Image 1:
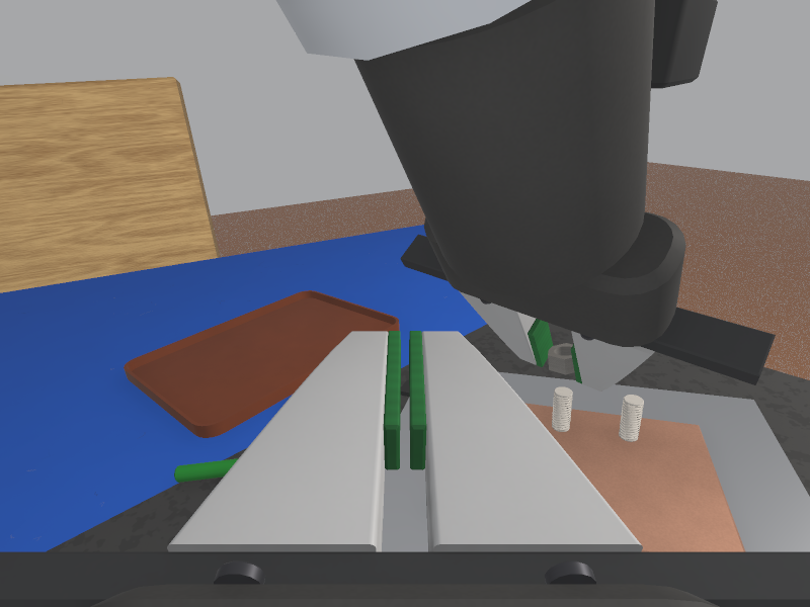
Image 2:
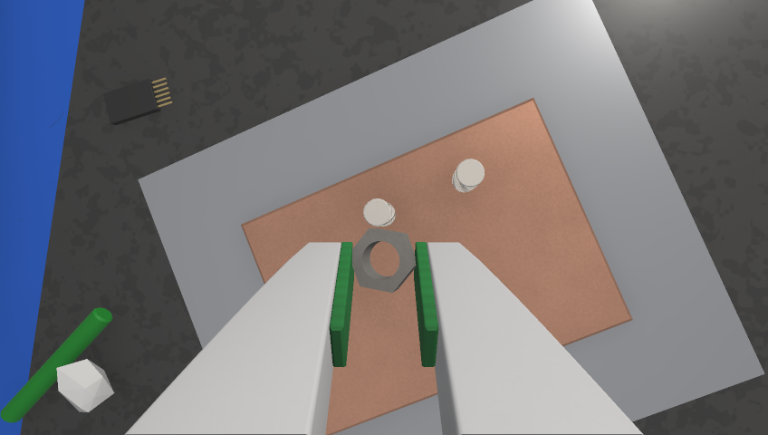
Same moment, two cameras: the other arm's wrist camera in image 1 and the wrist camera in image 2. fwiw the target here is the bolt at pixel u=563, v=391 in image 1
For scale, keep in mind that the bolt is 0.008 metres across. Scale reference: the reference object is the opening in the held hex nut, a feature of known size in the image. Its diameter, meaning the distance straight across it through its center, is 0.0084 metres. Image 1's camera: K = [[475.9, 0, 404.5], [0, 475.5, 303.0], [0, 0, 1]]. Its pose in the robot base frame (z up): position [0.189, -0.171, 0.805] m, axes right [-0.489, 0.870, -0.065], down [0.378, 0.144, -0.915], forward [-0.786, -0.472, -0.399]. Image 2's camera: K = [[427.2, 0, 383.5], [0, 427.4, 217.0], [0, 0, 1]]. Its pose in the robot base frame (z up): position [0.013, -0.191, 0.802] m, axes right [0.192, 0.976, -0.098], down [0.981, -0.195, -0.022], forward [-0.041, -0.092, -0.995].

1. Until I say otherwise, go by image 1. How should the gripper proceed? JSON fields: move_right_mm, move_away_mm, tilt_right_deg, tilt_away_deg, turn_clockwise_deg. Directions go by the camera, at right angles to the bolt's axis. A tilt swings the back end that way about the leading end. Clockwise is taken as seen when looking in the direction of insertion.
{"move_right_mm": -0.4, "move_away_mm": 12.2, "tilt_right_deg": 7, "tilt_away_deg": -3, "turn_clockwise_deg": 0}

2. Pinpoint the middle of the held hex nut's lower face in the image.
[566, 366]

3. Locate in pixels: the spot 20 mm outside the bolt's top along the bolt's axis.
[566, 351]

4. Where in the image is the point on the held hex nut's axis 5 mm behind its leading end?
[565, 355]

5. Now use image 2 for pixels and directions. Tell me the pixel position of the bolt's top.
[376, 212]

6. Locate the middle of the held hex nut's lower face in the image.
[387, 258]

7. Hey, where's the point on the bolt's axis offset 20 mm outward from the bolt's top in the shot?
[367, 209]

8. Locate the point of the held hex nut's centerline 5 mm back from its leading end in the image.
[382, 259]

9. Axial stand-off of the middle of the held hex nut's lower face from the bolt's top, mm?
19.9 mm

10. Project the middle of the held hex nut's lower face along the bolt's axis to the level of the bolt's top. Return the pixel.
[393, 252]

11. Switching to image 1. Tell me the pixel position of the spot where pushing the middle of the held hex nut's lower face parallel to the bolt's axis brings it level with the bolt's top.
[563, 407]
